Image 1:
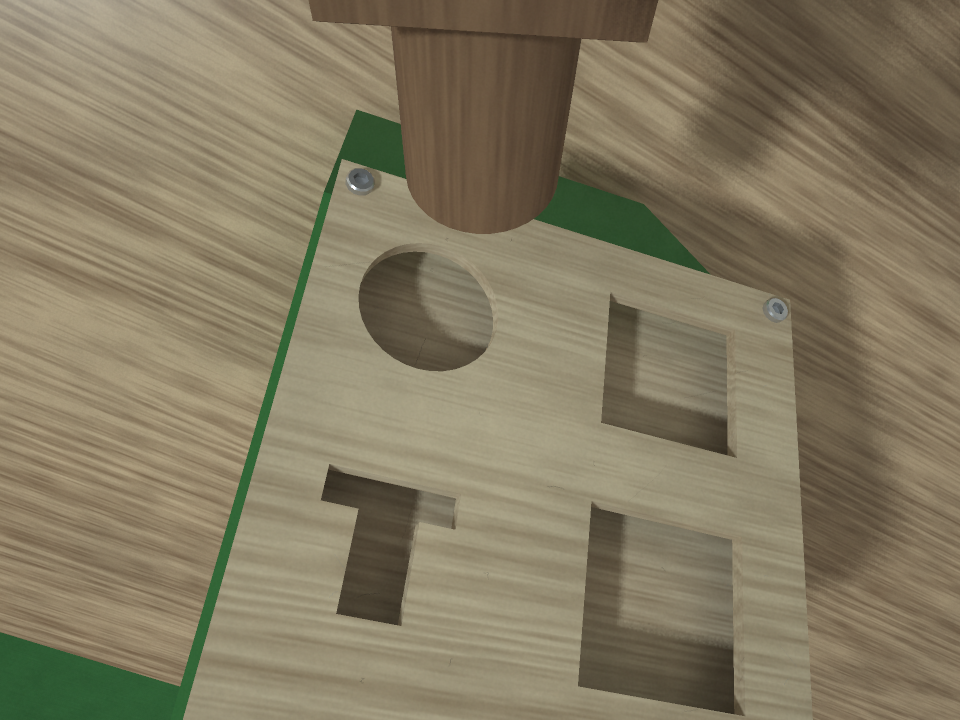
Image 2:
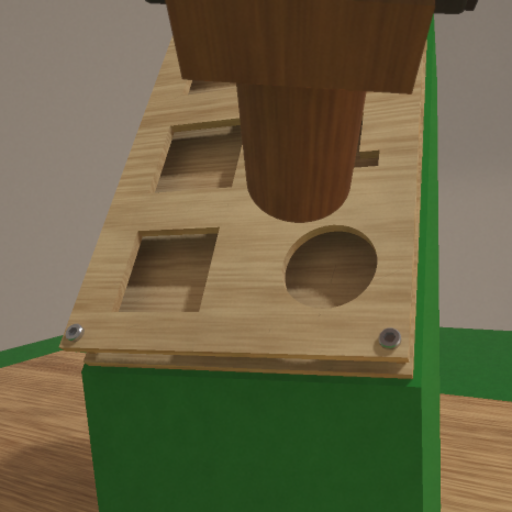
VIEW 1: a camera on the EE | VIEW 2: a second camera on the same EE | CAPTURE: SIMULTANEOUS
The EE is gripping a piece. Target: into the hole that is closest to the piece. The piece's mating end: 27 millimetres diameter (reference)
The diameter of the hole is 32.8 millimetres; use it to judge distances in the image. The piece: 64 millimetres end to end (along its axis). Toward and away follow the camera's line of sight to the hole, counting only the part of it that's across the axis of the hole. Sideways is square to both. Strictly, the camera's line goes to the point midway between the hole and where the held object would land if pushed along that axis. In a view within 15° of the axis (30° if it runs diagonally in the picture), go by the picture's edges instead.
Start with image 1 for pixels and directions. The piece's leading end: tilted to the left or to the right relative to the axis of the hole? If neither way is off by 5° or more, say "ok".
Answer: Right
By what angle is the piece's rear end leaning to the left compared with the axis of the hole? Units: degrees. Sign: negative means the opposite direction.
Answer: 16
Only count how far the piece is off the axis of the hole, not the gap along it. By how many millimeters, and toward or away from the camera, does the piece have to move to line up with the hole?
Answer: 1.8 mm toward the camera.
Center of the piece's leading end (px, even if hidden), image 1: [482, 179]
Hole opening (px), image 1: [430, 305]
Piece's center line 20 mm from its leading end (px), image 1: [484, 94]
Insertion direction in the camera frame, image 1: [-0.30, 0.40, 0.87]
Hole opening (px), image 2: [328, 265]
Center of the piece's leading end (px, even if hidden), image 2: [298, 184]
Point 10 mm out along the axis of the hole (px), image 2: [321, 248]
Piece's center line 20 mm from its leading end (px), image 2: [300, 127]
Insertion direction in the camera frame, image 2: [0.26, 0.46, 0.85]
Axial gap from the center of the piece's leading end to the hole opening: 43.8 mm
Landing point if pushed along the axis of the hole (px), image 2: [333, 270]
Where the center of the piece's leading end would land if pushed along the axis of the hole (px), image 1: [423, 294]
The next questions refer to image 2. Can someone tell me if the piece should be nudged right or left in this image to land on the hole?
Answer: It should be nudged left.
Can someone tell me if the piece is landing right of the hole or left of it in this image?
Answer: It's landing right of it.
